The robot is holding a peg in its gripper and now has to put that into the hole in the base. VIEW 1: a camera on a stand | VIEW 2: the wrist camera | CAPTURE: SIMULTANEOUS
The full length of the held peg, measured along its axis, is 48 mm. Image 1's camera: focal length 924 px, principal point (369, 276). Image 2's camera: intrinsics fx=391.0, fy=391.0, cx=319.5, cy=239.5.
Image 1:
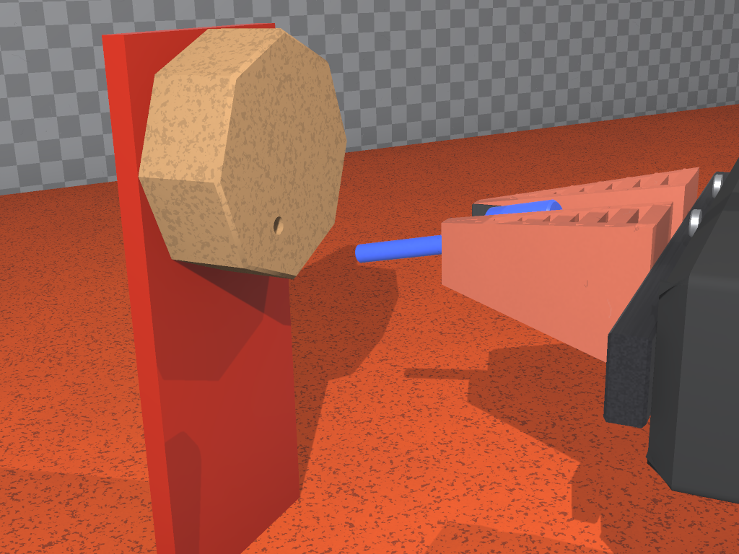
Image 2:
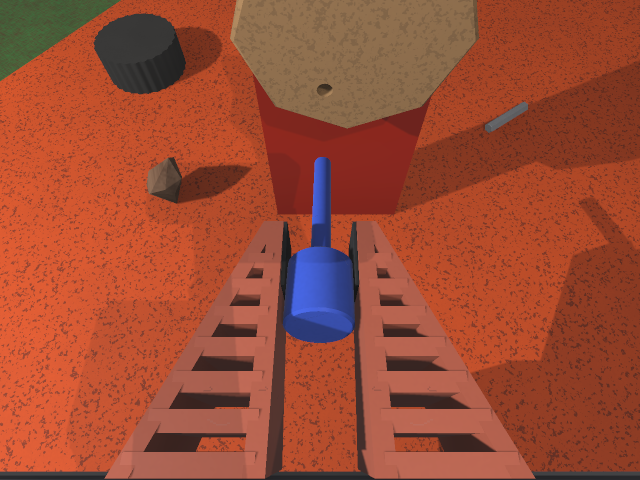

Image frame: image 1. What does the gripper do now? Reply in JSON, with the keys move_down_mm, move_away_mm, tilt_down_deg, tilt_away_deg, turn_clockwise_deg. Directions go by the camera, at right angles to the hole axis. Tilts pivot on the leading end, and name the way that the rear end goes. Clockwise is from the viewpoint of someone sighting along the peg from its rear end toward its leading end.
{"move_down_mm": -4.6, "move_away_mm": -0.8, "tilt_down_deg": 11, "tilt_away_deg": 5, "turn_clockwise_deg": 0}
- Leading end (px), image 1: (358, 253)
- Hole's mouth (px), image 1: (278, 225)
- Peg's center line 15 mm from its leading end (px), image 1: (416, 247)
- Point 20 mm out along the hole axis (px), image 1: (351, 233)
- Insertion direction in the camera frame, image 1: [-0.90, -0.11, 0.43]
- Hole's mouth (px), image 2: (324, 90)
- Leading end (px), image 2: (322, 162)
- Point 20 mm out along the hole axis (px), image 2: (325, 144)
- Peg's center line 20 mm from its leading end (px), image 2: (321, 217)
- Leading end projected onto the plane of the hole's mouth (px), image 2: (322, 103)
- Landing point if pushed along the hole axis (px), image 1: (278, 244)

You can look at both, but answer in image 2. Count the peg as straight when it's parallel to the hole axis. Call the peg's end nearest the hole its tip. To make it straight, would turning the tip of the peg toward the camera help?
Yes

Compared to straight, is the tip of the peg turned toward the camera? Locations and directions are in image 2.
No
